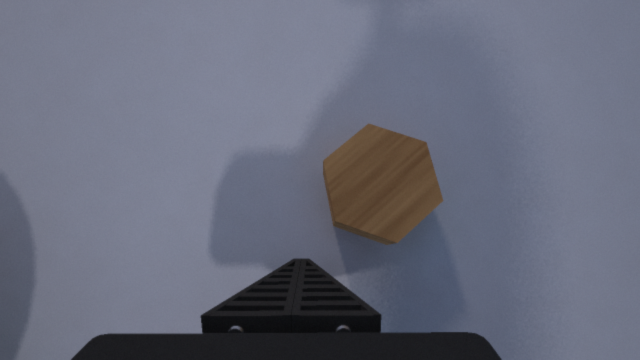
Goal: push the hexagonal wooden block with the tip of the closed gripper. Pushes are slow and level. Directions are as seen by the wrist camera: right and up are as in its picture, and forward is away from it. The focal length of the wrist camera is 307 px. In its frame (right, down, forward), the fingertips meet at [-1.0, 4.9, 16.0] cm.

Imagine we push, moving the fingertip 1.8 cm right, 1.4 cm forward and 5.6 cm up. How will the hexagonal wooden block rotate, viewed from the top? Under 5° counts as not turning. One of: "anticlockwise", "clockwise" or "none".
clockwise

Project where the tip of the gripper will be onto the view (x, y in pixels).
[334, 167]

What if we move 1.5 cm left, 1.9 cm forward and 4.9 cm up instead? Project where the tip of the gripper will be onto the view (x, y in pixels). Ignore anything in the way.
[277, 180]

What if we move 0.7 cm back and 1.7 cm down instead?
[300, 311]
